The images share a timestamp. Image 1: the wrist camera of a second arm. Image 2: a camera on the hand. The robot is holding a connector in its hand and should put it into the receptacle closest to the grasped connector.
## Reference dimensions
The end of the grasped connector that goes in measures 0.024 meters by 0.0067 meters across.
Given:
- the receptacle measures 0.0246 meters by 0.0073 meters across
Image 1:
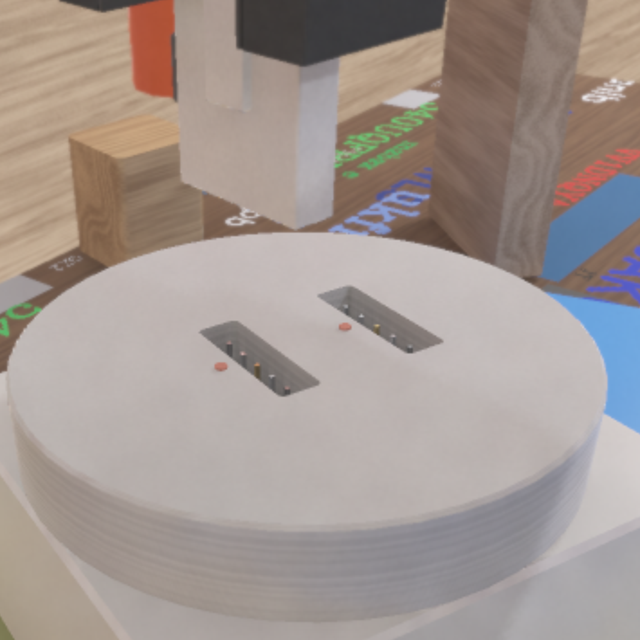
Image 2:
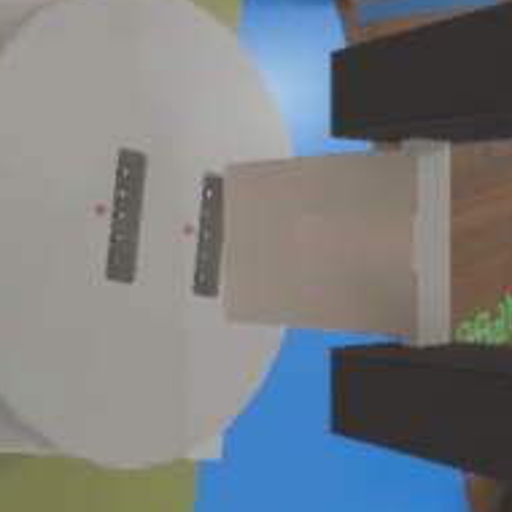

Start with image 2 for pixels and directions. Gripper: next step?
Roll the connector 8° clockwise, as seen from its tail end. Shift the connector 5 mm up in the image and 5 mm farther from the camera. Then guide it straight in.
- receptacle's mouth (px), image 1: (257, 356)
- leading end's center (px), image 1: (253, 198)
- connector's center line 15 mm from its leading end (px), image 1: (253, 84)
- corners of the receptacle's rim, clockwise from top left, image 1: (197, 331), (235, 319), (323, 383), (281, 397)
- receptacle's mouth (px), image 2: (126, 215)
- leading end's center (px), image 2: (237, 242)
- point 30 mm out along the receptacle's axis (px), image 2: (269, 209)
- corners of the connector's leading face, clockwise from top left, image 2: (222, 163), (252, 165), (252, 319), (222, 321)
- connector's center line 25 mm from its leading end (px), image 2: (401, 242)
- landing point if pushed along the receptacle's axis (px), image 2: (106, 243)
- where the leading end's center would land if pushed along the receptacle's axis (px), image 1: (253, 379)
